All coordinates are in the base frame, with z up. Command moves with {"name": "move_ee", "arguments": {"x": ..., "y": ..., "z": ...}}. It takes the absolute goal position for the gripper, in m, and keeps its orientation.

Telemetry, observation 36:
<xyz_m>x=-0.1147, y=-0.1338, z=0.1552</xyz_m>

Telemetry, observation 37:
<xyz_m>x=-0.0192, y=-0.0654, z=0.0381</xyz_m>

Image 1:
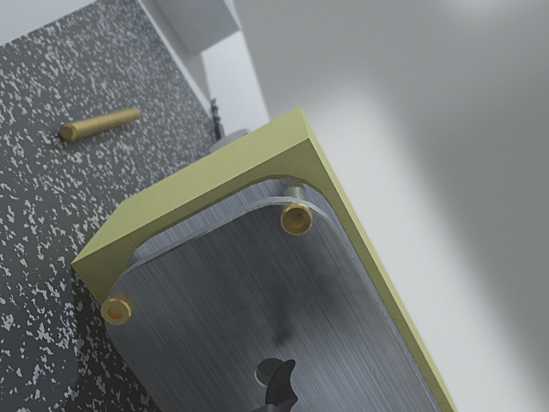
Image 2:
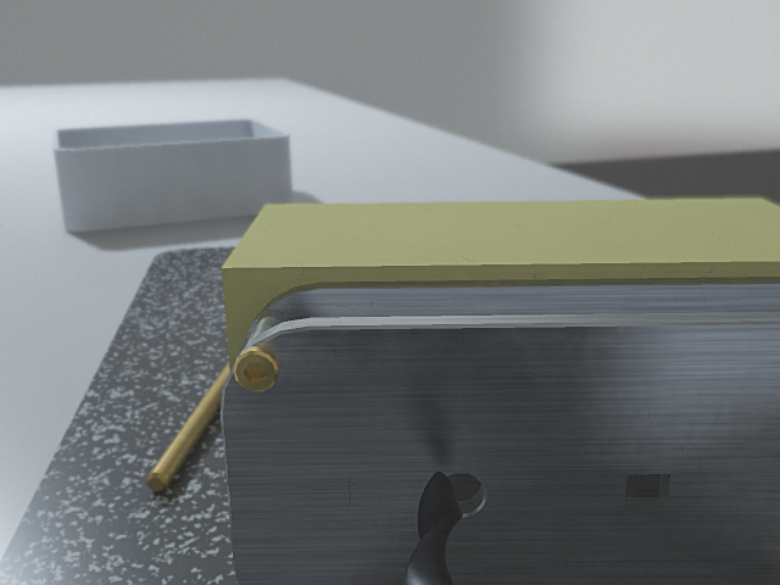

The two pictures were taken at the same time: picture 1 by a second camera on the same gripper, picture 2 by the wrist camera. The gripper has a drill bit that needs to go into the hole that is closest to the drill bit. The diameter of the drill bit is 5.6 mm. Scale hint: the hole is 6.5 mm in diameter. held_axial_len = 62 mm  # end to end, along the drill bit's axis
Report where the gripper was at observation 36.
x=-0.1147, y=-0.1338, z=0.1552
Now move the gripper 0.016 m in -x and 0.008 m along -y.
{"name": "move_ee", "arguments": {"x": -0.0352, "y": -0.0734, "z": 0.0381}}
